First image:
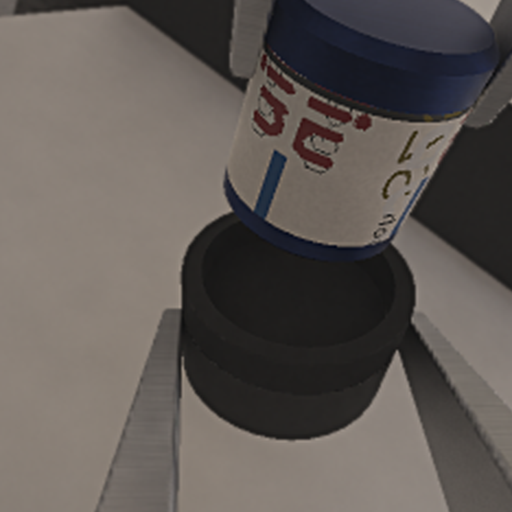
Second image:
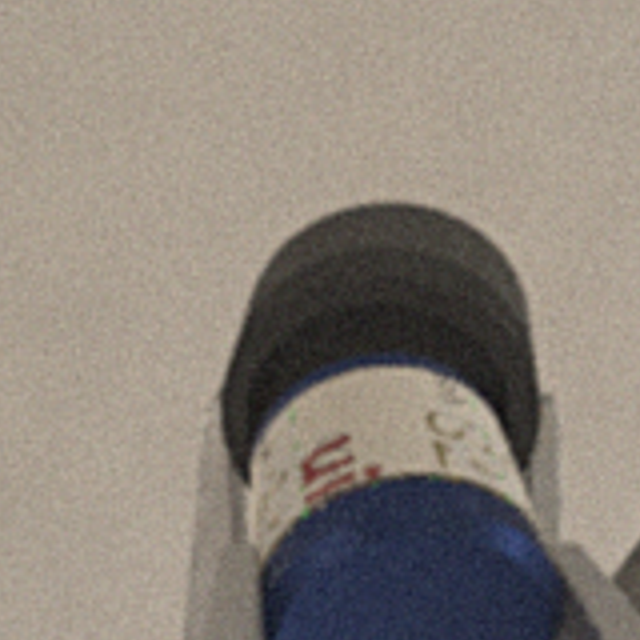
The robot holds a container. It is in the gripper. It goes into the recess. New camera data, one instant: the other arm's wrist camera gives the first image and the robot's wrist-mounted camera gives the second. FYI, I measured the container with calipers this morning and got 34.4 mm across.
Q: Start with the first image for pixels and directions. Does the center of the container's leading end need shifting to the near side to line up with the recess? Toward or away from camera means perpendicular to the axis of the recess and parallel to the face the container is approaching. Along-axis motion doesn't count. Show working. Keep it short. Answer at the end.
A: The first image: leading end at [306, 207], recess at [296, 272]
The second image: leading end at [372, 456], recess at [375, 425]
Let g be the gap along the axis, d the offset away from the first image's camera, and s the offset to the right in the first image
s ≈ -0.6 mm
In the first image it looks 12.7 mm out along the axis: 0.73 g + 0.68 d = 12.7
In the second image it looks 4.4 mm out along the axis: 0.53 g - 0.83 d + 0.16 s = 4.4
Solving: g = 14.1 mm, d = 3.6 mm
Answer: yes

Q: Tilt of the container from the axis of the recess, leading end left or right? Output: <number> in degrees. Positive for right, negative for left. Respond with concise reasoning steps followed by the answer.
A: Leading end at [306, 207]
30 mm back along its center line: [371, 54]
If it were straight, that would be at [338, 51]
The difference has a component of 33.1 px right
At about 6.58 px/mm, that's 33.1 / 6.58 = 5.0 mm
Its tail end leans asin(5.0 / 30) = 10° that way, so its leading end points left
Answer: -10
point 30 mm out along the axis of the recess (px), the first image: [323, 144]
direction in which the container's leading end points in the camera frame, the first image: [-0.17, 0.64, 0.75]
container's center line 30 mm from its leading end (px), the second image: [403, 598]
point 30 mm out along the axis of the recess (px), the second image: [363, 547]
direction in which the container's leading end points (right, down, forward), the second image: [0.01, -0.63, 0.77]
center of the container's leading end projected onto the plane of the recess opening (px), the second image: [377, 405]
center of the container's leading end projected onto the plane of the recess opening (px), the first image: [296, 260]
